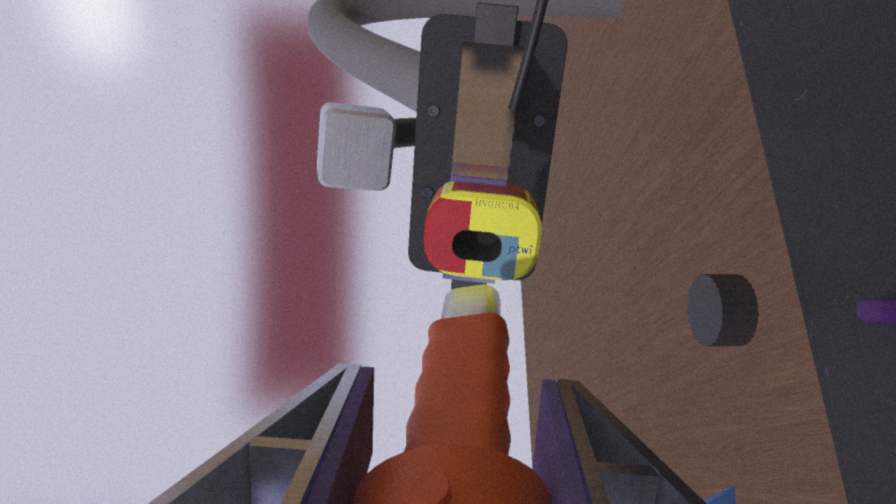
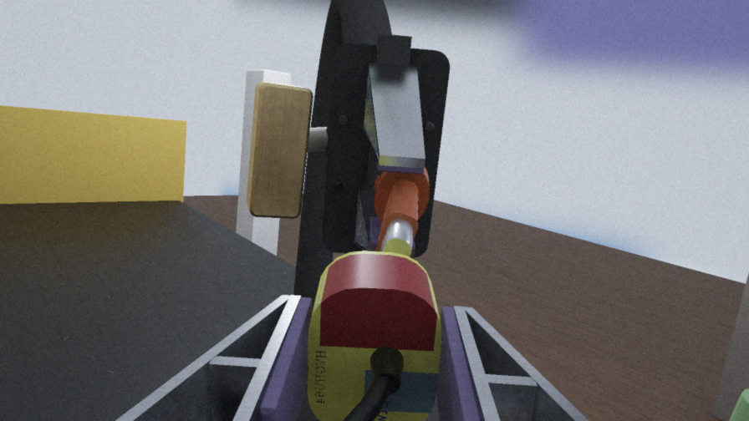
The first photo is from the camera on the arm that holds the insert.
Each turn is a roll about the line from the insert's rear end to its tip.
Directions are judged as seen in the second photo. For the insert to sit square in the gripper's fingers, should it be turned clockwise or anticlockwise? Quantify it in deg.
Anticlockwise, 14 degrees

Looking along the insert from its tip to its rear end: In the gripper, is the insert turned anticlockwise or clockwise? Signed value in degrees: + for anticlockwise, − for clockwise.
-14

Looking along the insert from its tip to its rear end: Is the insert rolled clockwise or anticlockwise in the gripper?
Clockwise

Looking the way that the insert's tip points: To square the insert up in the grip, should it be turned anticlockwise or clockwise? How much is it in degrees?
Clockwise, 14 degrees

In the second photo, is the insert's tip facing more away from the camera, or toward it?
Toward
